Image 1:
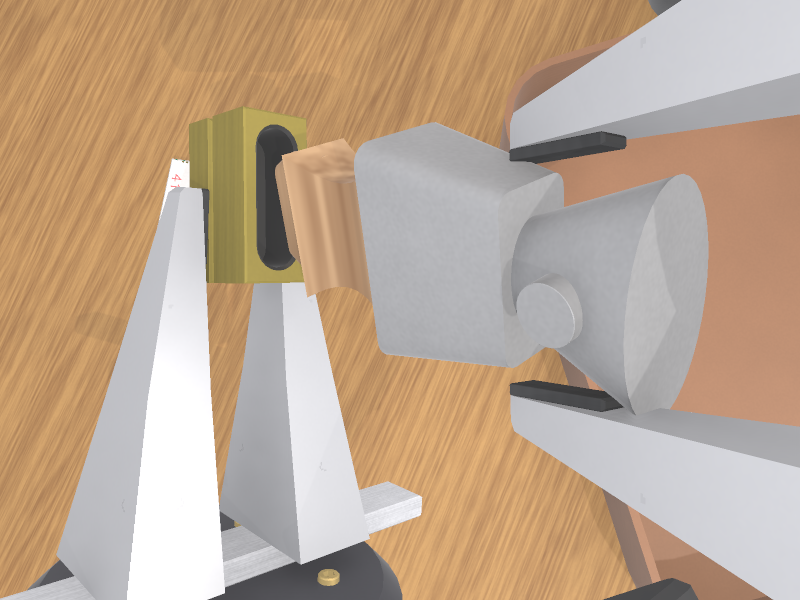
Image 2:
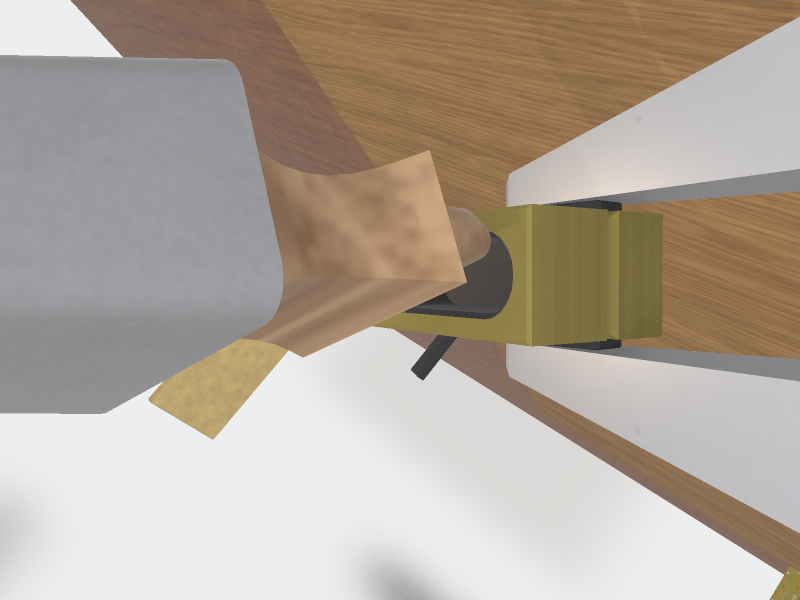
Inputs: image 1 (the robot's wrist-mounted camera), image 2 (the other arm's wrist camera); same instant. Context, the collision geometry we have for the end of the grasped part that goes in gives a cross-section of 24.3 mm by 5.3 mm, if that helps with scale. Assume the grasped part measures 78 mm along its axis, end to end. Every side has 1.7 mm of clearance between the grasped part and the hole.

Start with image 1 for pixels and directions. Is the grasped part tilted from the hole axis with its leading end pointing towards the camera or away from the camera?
Away
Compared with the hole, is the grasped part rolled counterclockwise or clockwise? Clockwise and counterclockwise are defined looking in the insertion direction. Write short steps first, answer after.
Across its leading end, its midline runs from (282, 162) to (299, 255)
Matched to the hole, that would run from (296, 161) to (285, 257)
So it's rolled about 20° counterclockwise
Answer: Counterclockwise
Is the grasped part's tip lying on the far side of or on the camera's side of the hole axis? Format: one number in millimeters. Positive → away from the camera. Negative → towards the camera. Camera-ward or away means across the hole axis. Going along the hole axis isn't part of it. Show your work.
Image 1: leading end at (291, 209), hole at (277, 197)
Image 2: leading end at (429, 265), hole at (435, 275)
Let g be the gap along the axis, d the offset away from image 1's camera, and s the offset downward in image 1
s ≈ 2.7 mm
In image 1 it looks 2.2 mm out along the axis: 0.57 g + 0.82 d - 0.01 s = 2.2
In image 2 it looks 0.8 mm out along the axis: 0.82 g + 0.1 d - 0.57 s = 0.8
Solving: g = 2.8 mm, d = 0.8 mm
Answer: 0.8
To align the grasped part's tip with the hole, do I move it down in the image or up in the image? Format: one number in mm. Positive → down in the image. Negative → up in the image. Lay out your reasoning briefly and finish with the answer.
Leading end at (291, 209), hole at (277, 197)
Gap along the axis ≈ 2.7 mm
Pushed straight in, it lands at (283, 210)
Its miss has a component of 13.7 px down in the image
Scale that way ≈ 5.04 px/mm
Offset = 13.7 / 5.04 = 2.7 mm
Answer: -2.7
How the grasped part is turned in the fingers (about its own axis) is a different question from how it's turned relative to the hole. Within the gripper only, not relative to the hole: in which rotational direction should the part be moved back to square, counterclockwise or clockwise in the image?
Clockwise
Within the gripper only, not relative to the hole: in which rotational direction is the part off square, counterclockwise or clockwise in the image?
Counterclockwise
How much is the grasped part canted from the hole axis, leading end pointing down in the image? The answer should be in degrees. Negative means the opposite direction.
-12
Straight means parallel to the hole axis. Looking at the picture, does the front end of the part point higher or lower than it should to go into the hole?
higher
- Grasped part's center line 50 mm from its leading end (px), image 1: (485, 259)
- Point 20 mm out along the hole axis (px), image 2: (287, 275)
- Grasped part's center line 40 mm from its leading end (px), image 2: (85, 261)
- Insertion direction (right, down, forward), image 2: [0.84, -0.01, 0.54]
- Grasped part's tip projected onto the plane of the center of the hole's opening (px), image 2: (447, 265)
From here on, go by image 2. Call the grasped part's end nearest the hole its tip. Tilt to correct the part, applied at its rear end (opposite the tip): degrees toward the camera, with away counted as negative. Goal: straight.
-12°
